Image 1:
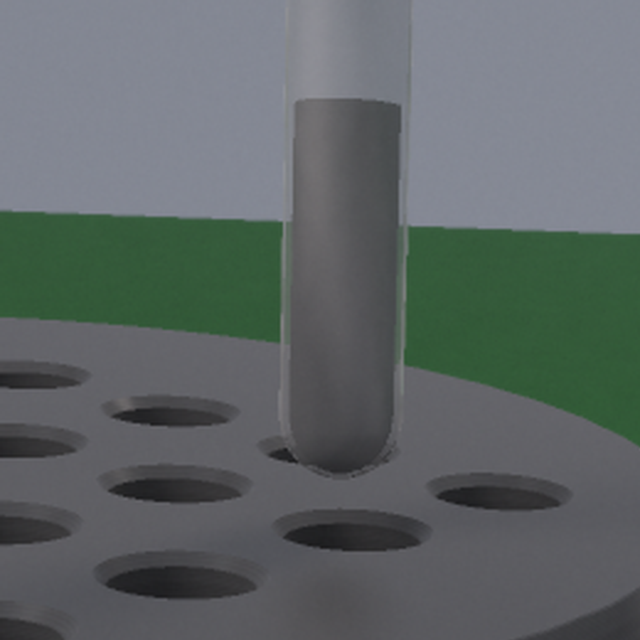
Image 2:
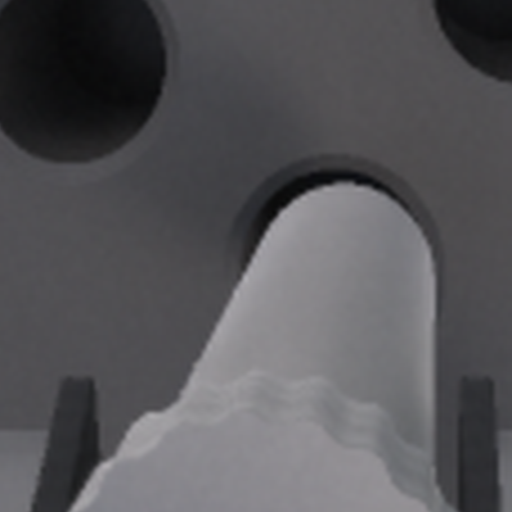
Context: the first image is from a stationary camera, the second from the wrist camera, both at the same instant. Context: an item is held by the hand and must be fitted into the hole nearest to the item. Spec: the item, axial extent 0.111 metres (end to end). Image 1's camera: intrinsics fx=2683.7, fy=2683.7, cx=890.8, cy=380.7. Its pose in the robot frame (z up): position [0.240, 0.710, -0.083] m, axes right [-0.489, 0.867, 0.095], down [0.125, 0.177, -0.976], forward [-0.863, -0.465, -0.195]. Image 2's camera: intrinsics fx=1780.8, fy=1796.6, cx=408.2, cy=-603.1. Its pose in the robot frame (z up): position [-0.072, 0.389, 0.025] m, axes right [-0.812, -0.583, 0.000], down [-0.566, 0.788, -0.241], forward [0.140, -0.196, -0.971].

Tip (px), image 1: (340, 475)
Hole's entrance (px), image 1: (352, 529)
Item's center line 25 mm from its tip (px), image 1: (343, 326)
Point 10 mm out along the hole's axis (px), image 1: (356, 470)
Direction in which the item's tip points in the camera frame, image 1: [-0.06, 0.97, 0.21]
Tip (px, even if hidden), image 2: (347, 266)
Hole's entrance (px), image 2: (333, 275)
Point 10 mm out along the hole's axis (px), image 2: (329, 296)
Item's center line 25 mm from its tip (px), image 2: (335, 315)
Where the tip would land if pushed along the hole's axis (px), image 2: (350, 249)
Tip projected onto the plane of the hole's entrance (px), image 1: (337, 525)
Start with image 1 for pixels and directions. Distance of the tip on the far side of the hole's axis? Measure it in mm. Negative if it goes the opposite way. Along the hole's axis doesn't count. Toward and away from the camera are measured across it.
+2
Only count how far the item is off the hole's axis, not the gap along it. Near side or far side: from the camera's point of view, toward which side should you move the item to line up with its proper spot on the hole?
Near side
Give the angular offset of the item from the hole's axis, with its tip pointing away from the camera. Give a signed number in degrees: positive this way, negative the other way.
+1
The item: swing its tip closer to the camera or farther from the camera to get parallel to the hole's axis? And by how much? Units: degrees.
1° closer
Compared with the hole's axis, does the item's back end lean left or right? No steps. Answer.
Left
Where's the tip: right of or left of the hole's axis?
Left
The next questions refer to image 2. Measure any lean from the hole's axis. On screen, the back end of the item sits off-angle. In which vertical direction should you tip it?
Down
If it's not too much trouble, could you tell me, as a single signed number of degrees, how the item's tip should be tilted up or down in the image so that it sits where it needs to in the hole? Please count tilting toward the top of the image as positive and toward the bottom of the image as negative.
+2°
